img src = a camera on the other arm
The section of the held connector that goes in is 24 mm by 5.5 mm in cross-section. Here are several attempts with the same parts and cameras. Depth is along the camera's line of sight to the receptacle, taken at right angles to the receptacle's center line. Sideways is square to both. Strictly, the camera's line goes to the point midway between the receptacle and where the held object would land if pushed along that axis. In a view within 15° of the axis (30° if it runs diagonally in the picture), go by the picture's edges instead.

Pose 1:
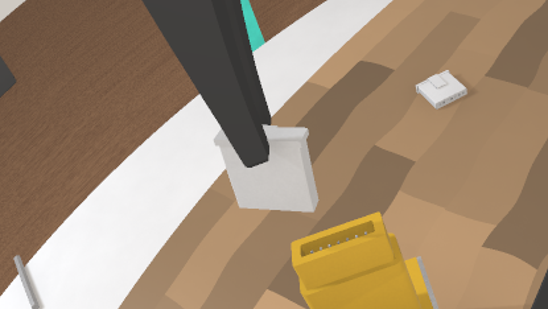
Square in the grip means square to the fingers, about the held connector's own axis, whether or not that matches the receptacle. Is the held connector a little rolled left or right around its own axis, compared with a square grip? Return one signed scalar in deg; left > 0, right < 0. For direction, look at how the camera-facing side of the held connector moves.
21
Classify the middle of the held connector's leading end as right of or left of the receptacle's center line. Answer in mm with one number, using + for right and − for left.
-11.4
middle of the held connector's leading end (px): (278,204)
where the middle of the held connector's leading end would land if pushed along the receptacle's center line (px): (301,248)

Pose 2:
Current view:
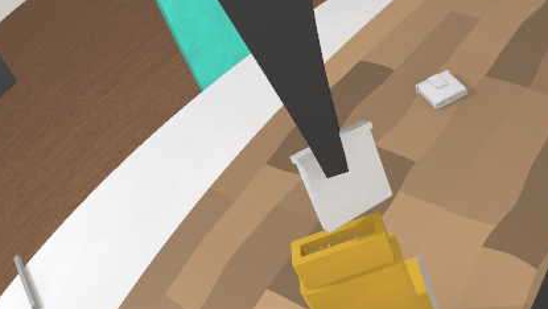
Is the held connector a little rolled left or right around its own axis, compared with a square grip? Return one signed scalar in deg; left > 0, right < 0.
-28
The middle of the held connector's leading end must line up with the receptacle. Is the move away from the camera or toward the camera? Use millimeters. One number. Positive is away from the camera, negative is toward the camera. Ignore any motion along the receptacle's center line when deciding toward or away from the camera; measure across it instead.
-3.2
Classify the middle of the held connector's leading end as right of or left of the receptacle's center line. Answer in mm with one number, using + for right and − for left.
9.5
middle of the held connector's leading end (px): (358,212)
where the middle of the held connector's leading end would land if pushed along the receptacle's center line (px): (361,220)

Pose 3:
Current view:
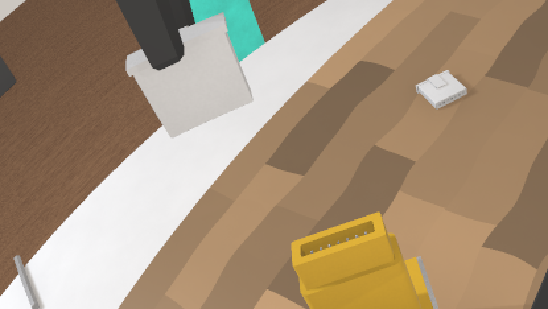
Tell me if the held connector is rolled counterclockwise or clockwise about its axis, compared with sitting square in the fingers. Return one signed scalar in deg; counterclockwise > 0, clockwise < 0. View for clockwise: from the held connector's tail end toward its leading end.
8
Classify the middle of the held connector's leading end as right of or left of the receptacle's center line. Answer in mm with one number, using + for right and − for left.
-17.6
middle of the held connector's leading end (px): (210,113)
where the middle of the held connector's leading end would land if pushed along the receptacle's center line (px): (282,254)

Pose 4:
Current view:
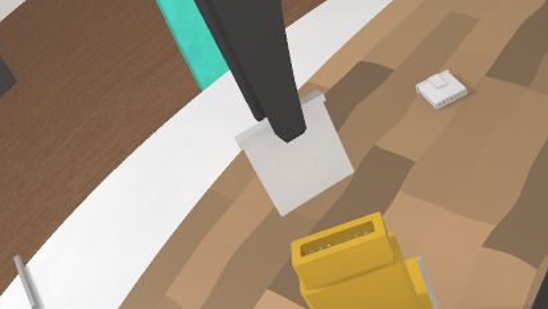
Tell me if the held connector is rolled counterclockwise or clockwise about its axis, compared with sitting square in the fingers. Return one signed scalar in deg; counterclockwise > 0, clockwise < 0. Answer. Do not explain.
-8
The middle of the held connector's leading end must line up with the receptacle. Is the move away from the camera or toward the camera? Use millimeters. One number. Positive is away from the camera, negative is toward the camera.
2.4
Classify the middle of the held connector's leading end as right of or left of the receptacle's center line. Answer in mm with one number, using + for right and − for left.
0.1
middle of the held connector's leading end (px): (316,191)
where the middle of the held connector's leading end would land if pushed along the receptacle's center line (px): (339,242)

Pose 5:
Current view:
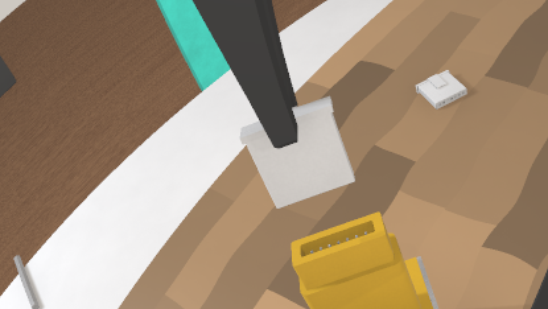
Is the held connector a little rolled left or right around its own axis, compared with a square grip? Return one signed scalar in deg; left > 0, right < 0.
0
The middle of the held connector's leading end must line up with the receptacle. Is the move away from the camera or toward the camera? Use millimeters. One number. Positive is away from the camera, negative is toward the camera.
0.0
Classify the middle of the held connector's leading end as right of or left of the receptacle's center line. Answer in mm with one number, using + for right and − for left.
0.0
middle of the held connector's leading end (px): (315,190)
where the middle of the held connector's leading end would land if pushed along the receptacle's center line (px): (336,238)

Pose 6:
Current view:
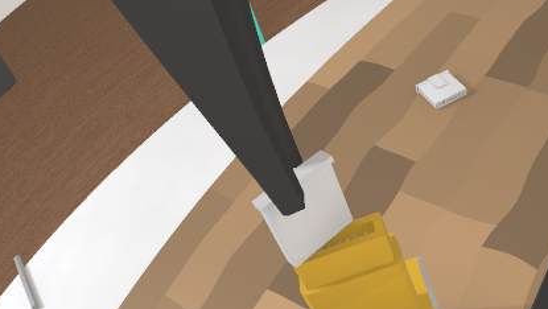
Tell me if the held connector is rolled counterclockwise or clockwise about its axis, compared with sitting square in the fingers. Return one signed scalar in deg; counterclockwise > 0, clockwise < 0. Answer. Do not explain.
32
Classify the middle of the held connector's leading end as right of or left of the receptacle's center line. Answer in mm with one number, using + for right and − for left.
-4.7
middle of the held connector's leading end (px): (320,240)
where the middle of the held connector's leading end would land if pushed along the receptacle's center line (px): (321,241)

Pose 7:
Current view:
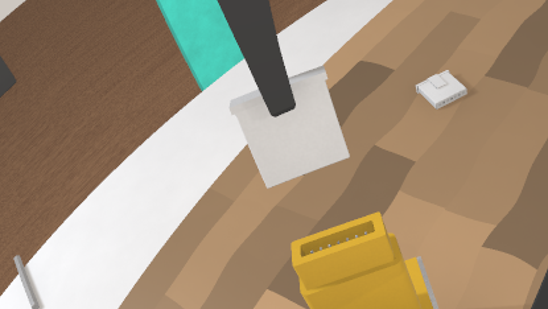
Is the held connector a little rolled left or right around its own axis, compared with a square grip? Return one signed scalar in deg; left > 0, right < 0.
6
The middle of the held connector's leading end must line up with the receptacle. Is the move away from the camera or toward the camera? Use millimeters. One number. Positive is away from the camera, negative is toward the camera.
3.6
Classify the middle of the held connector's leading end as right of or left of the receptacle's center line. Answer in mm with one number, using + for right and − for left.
0.4
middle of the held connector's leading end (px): (307,168)
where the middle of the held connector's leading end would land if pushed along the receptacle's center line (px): (340,244)

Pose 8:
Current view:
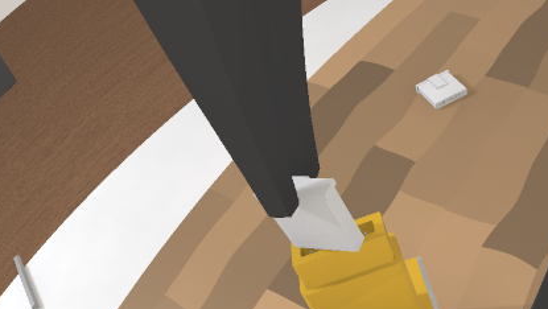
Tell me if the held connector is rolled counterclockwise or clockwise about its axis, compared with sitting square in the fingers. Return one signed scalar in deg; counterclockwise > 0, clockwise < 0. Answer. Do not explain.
-8
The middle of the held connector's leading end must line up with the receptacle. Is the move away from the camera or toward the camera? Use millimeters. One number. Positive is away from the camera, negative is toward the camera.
1.3
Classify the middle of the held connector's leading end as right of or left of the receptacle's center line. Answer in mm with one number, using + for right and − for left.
-2.7
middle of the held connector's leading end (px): (328,242)
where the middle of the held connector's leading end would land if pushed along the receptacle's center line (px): (329,244)
